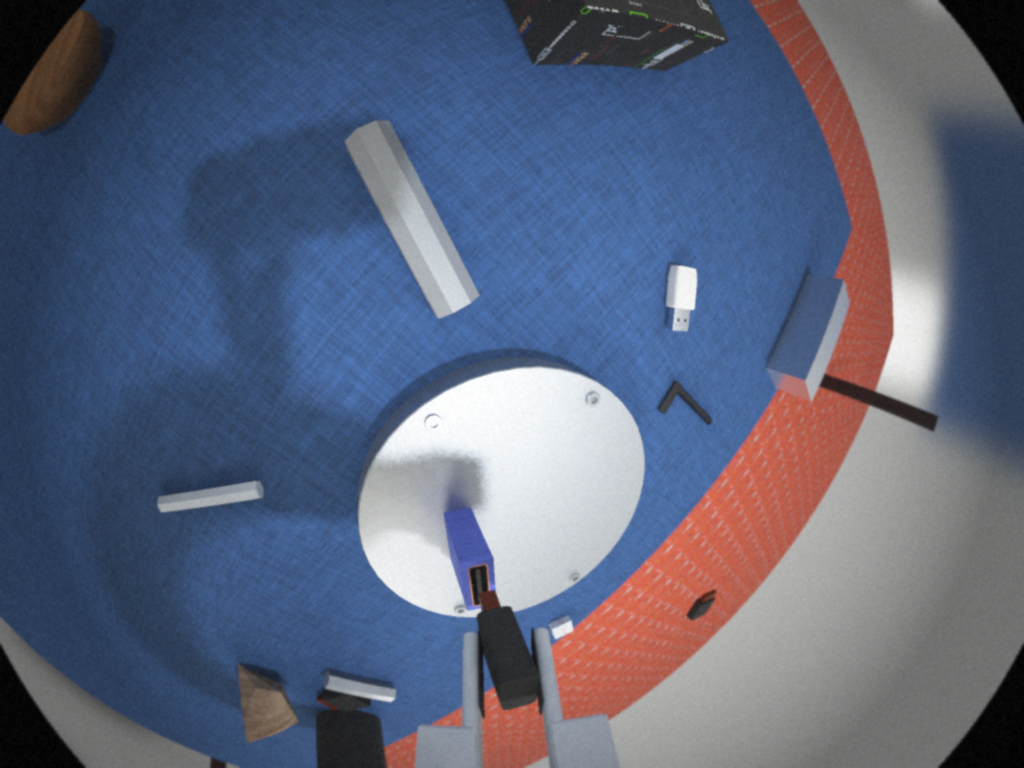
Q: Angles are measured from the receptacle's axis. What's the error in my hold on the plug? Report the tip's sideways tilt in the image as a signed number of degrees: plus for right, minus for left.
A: 3.4°
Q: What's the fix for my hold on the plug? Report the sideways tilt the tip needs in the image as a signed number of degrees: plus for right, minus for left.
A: -3.4°
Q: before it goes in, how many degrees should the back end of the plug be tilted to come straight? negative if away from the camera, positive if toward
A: +2.5°
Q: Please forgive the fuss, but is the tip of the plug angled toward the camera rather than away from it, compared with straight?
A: Yes
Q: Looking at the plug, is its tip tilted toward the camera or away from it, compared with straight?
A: toward
